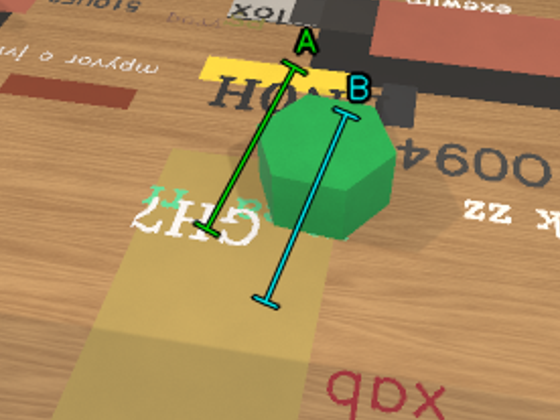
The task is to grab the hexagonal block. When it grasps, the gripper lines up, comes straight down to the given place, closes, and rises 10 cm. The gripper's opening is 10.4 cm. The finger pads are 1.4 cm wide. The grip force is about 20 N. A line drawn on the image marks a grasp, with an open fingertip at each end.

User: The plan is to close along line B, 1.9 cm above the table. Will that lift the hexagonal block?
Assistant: Yes
